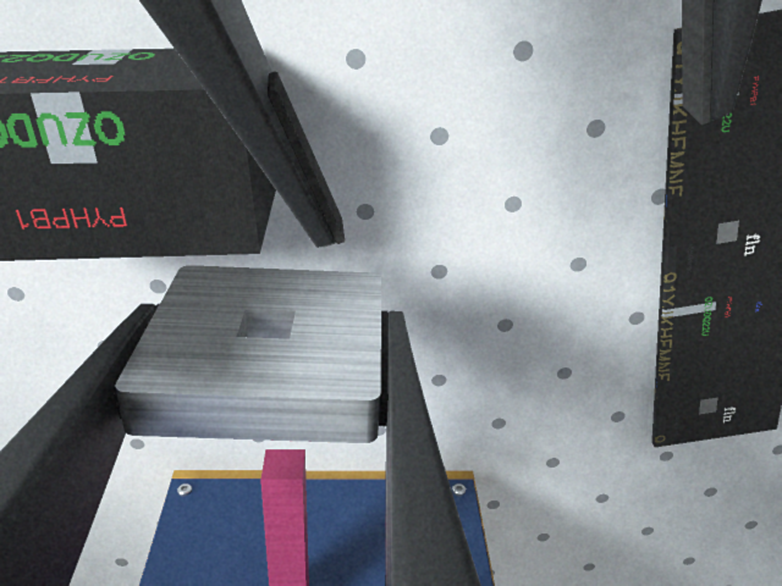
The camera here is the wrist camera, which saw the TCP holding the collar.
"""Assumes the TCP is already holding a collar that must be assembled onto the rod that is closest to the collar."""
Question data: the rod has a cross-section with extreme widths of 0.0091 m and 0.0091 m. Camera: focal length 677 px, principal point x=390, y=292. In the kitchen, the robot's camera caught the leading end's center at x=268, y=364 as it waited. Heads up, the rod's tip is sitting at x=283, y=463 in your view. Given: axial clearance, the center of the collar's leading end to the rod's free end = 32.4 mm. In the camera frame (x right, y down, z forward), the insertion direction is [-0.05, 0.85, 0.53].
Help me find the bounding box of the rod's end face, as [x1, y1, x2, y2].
[260, 448, 305, 479]
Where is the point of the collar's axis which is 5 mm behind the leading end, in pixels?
x=267, y=343
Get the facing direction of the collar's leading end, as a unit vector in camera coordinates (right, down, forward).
[-0.05, 0.86, 0.51]
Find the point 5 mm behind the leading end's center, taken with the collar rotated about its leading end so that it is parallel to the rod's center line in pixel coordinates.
x=267, y=343
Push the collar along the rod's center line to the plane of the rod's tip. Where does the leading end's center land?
x=276, y=481
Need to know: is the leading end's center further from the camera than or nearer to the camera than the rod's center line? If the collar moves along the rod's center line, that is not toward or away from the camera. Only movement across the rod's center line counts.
nearer
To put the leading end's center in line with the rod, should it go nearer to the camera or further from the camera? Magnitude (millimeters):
further, 5.1 mm
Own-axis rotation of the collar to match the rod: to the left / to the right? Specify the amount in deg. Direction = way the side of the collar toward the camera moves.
right, 2 degrees
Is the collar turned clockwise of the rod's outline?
Yes.
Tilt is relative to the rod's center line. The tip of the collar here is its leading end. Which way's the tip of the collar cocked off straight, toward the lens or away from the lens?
Toward
